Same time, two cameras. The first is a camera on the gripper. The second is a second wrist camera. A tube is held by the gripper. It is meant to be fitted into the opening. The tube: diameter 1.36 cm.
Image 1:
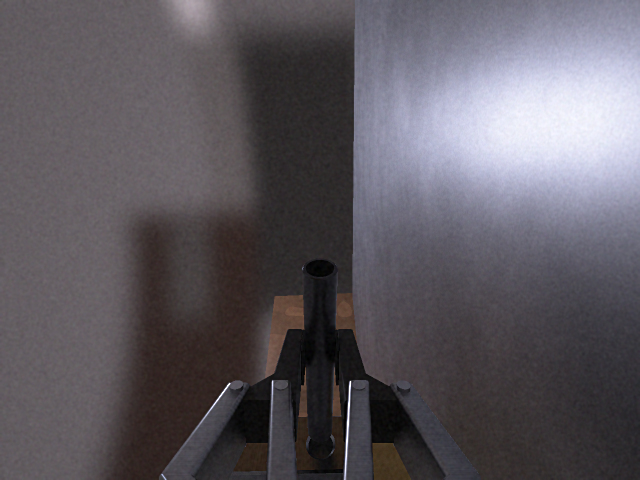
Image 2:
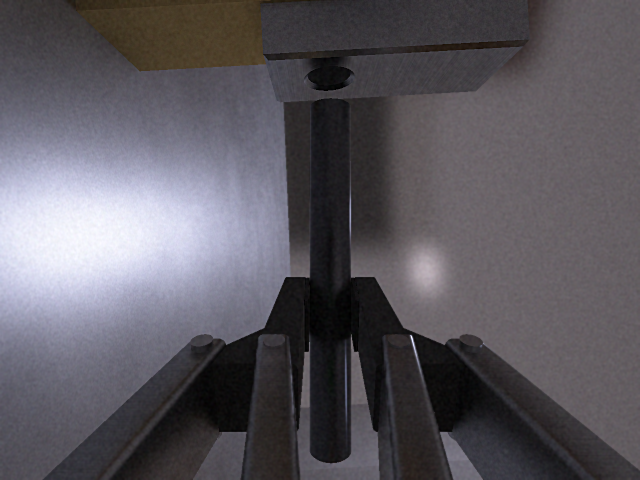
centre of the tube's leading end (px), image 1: (319, 429)
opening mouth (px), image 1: (320, 443)
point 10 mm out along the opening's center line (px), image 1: (319, 433)
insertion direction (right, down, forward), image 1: [0.06, 0.86, 0.51]
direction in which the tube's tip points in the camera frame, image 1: [0.00, 0.85, 0.53]
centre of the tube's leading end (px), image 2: (330, 107)
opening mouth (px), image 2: (329, 79)
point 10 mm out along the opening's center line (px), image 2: (331, 110)
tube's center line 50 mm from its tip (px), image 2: (330, 257)
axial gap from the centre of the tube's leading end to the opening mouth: 8 mm
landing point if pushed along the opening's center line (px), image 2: (328, 84)
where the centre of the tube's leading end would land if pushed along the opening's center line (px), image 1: (320, 437)

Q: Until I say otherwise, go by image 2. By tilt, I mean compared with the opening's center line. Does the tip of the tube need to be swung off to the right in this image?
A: No.

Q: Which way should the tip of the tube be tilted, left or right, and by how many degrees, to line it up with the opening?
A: Left, 3 degrees

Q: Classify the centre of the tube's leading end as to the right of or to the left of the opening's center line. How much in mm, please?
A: 0 mm

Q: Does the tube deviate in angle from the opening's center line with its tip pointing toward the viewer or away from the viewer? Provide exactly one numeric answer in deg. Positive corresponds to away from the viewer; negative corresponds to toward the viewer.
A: 2

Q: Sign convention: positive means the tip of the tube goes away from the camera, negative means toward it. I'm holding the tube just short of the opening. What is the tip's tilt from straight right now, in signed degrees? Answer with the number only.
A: 2

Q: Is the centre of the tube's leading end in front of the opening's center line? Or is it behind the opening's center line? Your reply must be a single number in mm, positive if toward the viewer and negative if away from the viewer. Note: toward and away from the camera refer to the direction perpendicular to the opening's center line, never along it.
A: -4

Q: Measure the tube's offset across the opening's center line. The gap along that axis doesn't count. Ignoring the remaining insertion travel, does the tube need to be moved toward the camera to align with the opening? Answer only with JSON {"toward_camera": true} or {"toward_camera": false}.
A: {"toward_camera": true}

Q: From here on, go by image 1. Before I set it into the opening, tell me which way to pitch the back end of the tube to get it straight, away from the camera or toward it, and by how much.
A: Away from the camera by 2°

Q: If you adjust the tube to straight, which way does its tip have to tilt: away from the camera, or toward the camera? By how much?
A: Toward the camera, 2 degrees

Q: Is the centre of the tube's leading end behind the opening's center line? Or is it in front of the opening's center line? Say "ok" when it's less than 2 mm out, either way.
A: behind

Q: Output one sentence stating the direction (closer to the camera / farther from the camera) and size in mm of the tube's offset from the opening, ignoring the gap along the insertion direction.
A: The tube is 4 mm farther from the camera.
